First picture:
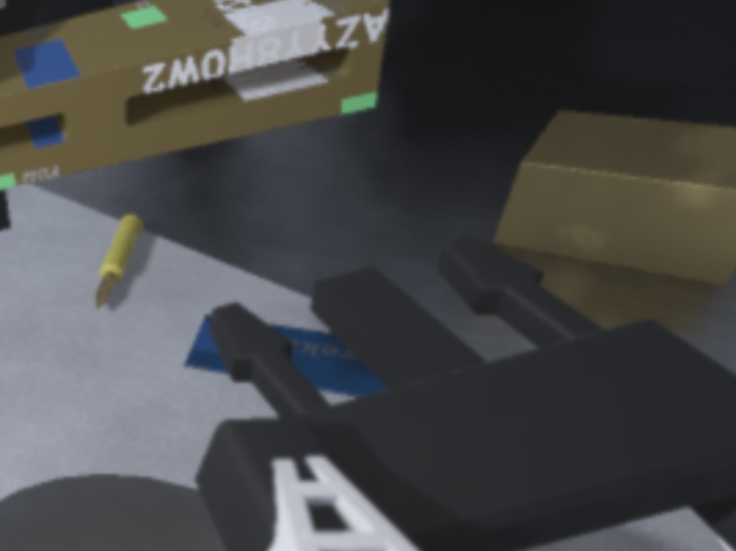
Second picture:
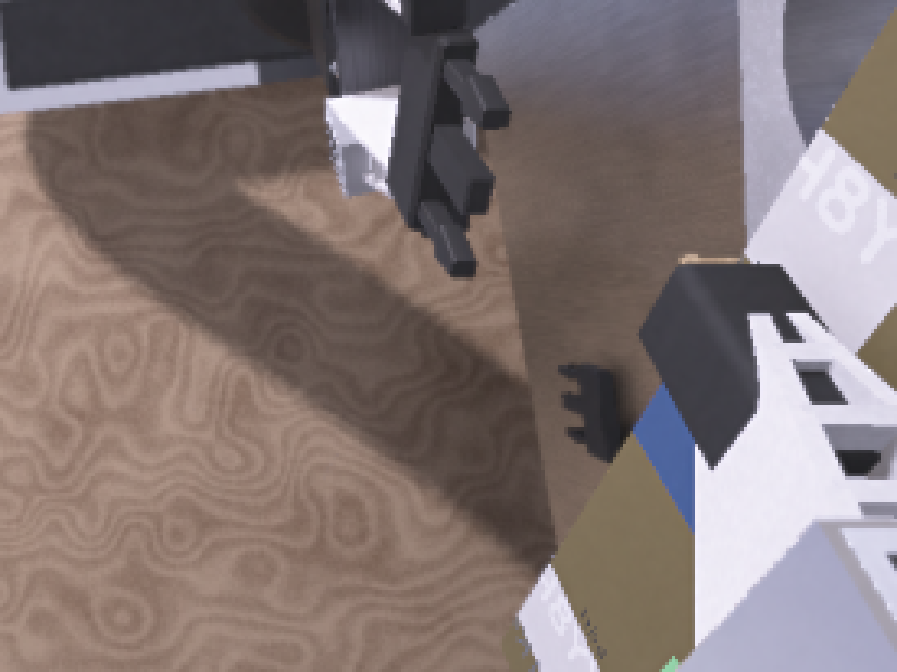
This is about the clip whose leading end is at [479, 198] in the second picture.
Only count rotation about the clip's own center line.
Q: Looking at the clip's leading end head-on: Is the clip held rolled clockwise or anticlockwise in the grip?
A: clockwise
